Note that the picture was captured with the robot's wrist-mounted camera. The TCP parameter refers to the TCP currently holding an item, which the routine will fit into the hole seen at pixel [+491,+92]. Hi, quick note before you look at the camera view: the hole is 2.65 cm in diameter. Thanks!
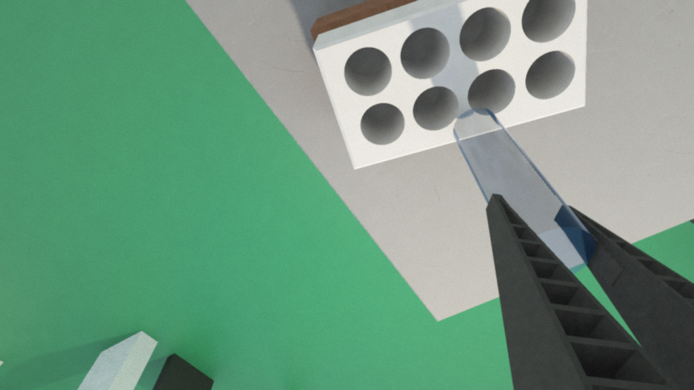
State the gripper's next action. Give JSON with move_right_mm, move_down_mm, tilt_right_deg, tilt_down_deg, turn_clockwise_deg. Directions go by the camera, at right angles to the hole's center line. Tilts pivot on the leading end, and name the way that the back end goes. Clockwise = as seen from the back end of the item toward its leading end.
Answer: {"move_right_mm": 9.8, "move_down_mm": -16.2, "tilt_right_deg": 1, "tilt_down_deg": -3, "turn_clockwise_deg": 0}
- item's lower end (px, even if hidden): [474, 127]
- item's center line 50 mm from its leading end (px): [504, 174]
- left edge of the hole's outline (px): [468, 92]
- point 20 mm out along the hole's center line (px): [504, 104]
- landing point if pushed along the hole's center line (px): [469, 120]
